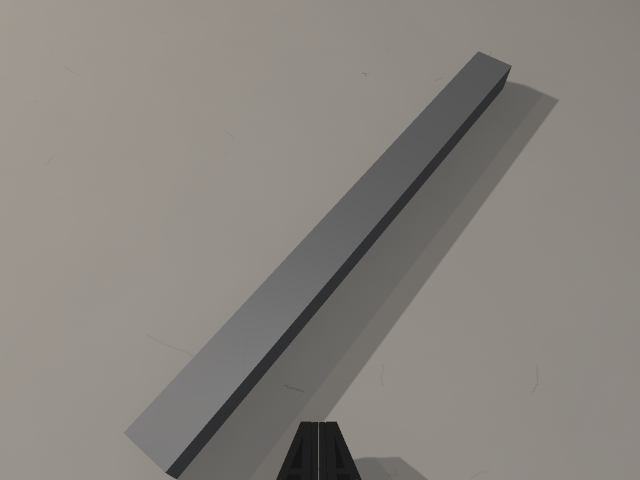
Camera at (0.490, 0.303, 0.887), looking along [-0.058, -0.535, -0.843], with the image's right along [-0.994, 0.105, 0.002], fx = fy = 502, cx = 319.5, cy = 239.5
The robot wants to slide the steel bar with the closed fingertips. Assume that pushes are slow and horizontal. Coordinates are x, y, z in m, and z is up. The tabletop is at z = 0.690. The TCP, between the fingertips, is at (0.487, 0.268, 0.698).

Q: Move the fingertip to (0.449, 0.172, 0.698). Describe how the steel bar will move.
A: It slides along with almost no turn.

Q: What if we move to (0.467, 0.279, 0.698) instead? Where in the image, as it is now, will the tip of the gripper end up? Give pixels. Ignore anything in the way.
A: (380, 469)

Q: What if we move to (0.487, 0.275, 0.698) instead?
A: (320, 461)

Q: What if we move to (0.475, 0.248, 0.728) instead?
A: (346, 354)

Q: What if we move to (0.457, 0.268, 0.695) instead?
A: (399, 433)
